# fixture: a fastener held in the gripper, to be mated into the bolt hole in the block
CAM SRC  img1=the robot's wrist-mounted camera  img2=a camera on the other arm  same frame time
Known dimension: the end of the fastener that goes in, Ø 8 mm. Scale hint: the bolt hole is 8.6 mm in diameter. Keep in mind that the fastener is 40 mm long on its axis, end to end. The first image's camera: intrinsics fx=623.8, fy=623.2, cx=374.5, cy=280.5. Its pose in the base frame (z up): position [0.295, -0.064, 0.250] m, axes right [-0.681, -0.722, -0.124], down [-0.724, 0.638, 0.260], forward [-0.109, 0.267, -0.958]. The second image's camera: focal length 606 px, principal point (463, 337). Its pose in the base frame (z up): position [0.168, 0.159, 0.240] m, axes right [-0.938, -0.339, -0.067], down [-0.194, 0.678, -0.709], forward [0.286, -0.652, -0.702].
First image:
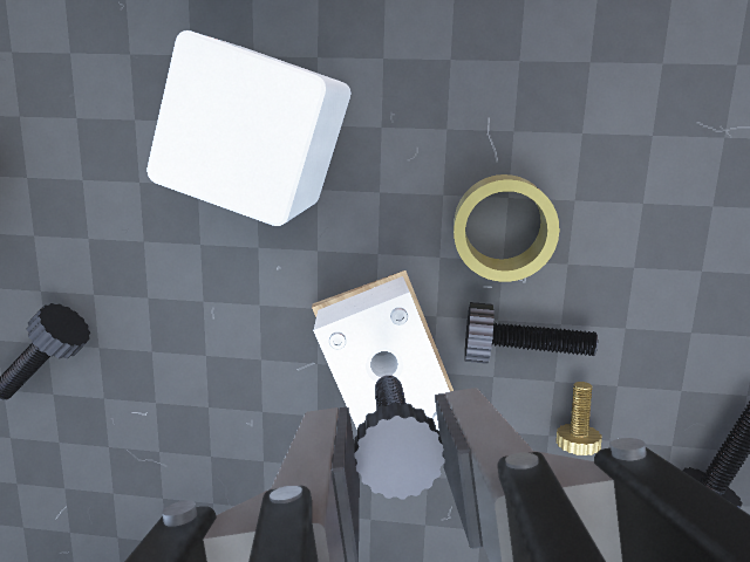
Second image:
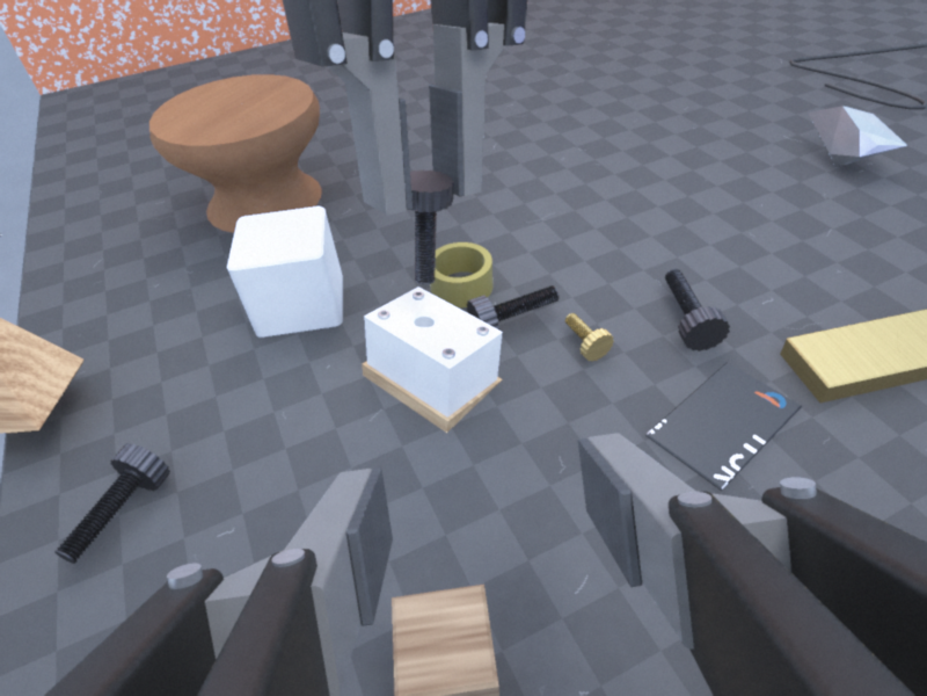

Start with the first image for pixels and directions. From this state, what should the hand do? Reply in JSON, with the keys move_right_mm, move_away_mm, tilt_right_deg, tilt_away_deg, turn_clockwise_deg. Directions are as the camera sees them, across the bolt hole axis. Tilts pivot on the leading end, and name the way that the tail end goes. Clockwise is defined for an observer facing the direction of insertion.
{"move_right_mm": -0.2, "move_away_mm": 0.1, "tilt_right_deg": 0, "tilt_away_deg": 0, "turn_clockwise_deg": 0}
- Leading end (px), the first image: (388, 388)
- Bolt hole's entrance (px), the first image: (384, 366)
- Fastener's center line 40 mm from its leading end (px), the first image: (399, 458)
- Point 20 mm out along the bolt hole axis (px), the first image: (388, 390)
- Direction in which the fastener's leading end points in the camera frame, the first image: [-0.04, -0.20, 0.98]
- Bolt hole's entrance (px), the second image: (424, 319)
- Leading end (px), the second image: (424, 280)
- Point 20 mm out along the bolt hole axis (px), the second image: (424, 276)
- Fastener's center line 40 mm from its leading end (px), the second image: (426, 180)
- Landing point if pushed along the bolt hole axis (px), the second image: (424, 319)
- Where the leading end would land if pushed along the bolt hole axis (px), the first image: (384, 365)
